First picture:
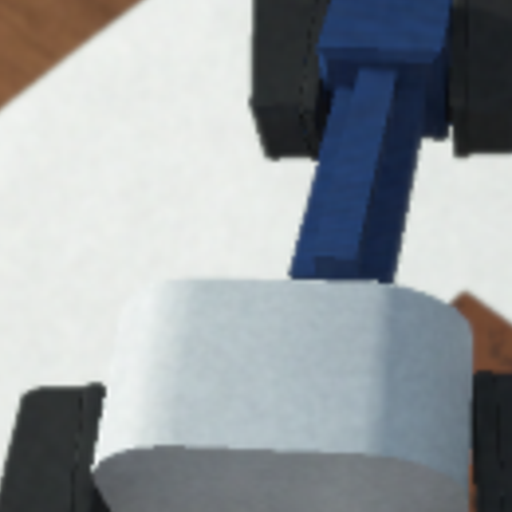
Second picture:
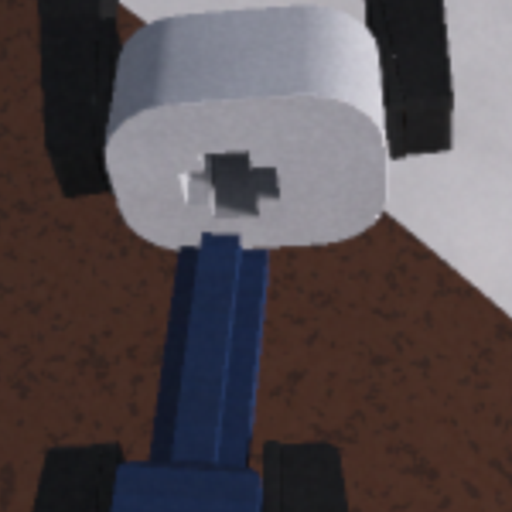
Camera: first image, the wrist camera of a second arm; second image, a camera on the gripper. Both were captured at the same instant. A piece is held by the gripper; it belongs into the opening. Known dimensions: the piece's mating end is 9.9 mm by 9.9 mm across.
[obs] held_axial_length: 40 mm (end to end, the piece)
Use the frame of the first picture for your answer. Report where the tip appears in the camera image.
[339, 289]

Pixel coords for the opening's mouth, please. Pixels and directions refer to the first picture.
[323, 360]

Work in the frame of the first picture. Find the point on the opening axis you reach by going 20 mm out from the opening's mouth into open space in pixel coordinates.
[340, 190]

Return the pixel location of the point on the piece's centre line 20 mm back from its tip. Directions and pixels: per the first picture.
[371, 147]

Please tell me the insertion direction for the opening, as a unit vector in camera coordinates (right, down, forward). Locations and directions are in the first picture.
[-0.04, 0.87, -0.49]

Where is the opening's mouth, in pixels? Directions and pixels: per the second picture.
[230, 186]

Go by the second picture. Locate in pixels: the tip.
[224, 257]

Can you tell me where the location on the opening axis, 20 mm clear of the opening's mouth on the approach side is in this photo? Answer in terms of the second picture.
[224, 324]

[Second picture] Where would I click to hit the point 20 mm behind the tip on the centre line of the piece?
[204, 418]

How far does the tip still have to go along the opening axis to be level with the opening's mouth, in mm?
9.2 mm

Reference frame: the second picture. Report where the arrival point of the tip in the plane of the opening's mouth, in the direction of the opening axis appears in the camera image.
[227, 198]

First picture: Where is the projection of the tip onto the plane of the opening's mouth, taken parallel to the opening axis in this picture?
[332, 371]

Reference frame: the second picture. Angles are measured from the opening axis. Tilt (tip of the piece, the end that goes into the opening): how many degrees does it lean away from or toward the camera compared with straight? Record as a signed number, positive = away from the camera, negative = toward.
-6°

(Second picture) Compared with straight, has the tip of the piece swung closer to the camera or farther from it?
closer

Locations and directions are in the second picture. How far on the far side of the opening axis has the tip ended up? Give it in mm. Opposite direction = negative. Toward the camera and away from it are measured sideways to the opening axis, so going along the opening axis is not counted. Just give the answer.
+2.1

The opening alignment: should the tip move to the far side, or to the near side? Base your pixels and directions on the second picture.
near side

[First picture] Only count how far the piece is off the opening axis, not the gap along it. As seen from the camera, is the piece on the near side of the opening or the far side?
far

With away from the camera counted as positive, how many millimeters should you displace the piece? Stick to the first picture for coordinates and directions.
-1.9 mm
